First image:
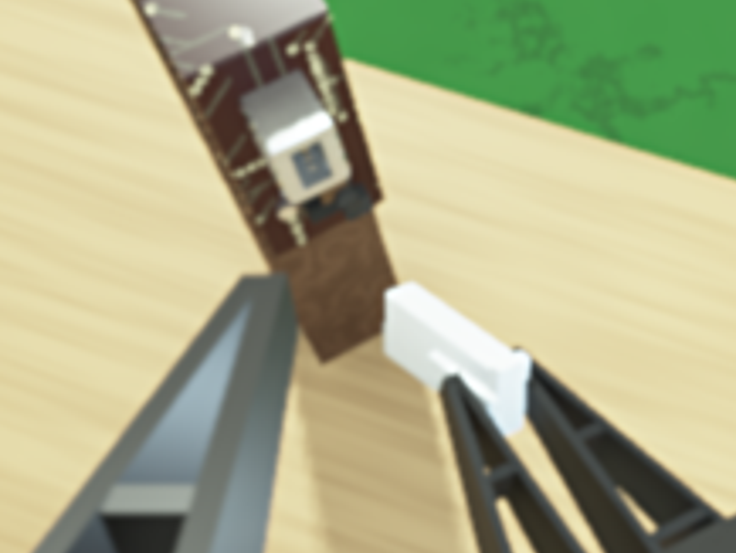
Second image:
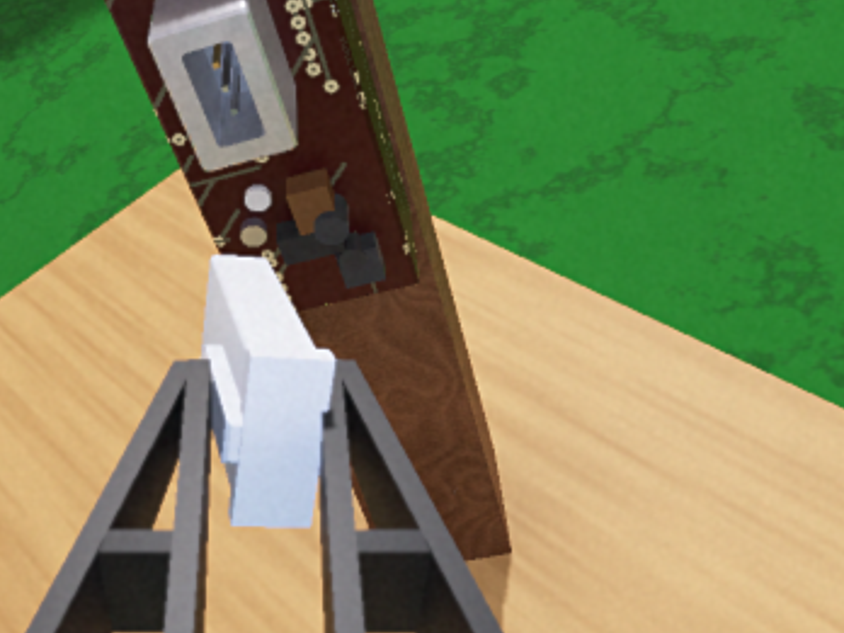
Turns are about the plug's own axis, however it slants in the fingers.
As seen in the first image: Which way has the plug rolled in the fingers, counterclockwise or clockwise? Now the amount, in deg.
clockwise, 6.6 deg
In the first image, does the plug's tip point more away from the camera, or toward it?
away
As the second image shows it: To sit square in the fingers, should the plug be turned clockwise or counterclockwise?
counterclockwise
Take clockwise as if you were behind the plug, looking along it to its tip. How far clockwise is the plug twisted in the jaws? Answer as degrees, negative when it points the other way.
6.6
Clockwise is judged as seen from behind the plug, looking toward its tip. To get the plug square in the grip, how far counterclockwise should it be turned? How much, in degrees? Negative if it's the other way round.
6.6
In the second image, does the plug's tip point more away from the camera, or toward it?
away
